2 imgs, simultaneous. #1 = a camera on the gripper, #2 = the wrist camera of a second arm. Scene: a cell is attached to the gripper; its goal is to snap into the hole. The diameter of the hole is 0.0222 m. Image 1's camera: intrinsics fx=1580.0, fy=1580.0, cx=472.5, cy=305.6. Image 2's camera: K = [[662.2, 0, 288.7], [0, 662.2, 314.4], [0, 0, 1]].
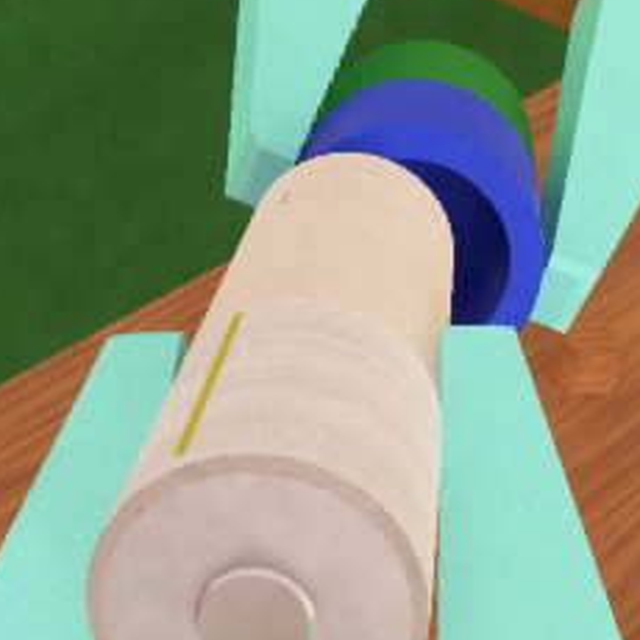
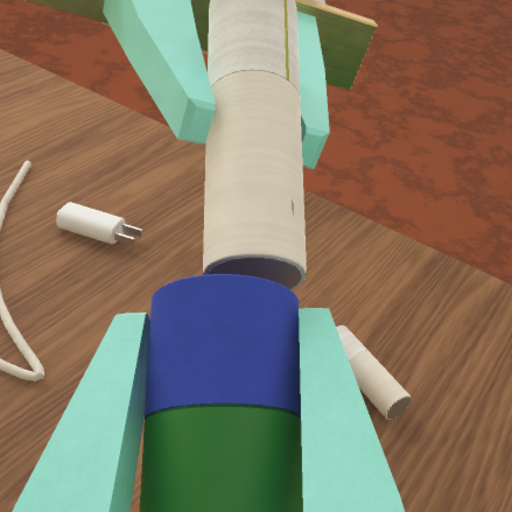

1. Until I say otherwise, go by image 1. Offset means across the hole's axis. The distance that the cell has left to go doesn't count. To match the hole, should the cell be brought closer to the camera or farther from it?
Farther
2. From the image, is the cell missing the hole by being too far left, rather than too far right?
Yes
